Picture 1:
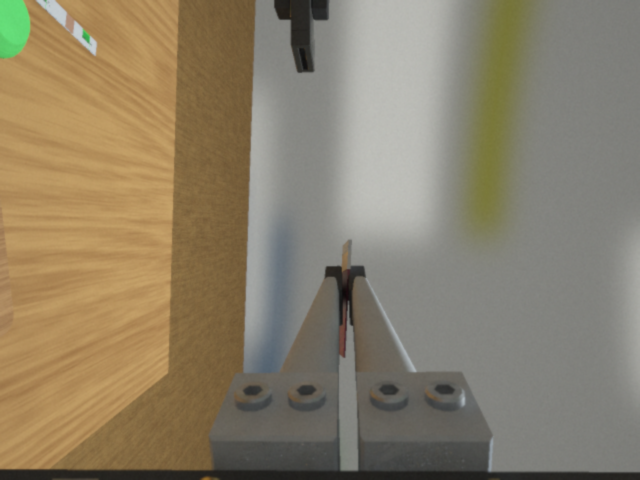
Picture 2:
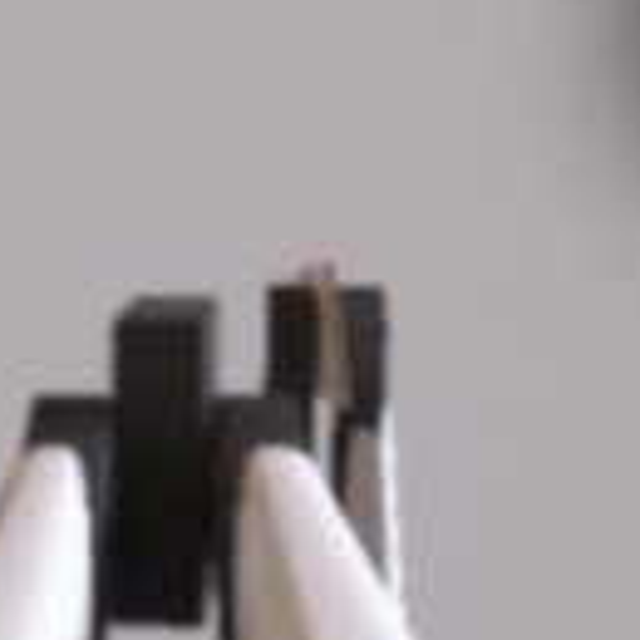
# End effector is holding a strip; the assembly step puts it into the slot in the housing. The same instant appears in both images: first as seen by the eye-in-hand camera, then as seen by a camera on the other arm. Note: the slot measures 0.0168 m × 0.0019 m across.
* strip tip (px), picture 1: [347, 242]
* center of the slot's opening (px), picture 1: [303, 59]
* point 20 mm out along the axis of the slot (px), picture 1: [304, 113]
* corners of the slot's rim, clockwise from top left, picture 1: [298, 48], [303, 48], [307, 70], [302, 70]
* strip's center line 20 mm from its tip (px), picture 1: [344, 299]
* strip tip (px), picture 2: [336, 335]
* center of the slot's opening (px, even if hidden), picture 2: [175, 431]
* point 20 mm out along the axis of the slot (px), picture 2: [186, 403]
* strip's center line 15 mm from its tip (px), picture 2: [324, 333]
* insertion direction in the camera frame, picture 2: [-0.05, 0.04, -1.00]
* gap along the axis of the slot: 66.8 mm
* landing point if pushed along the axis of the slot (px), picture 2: [356, 404]
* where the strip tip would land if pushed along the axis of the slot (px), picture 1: [343, 61]

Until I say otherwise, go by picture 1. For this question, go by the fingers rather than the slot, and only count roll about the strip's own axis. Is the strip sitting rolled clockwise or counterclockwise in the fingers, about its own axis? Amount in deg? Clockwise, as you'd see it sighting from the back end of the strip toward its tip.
7.5° clockwise

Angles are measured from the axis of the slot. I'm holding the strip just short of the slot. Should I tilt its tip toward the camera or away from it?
Toward the camera.

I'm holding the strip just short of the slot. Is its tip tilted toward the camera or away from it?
Away from the camera.

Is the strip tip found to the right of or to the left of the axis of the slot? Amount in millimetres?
14.5 mm right

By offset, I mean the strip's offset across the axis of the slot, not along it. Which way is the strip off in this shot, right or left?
It's off to the right.

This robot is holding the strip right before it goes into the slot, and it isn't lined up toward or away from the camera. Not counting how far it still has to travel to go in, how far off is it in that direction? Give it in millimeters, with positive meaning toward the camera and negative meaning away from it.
-1.8 mm

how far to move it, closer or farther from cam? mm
closer, 1.8 mm

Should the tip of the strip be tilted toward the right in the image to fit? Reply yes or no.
no

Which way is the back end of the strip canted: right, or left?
It's canted left.

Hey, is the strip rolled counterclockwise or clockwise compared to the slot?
clockwise

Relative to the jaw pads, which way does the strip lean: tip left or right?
right
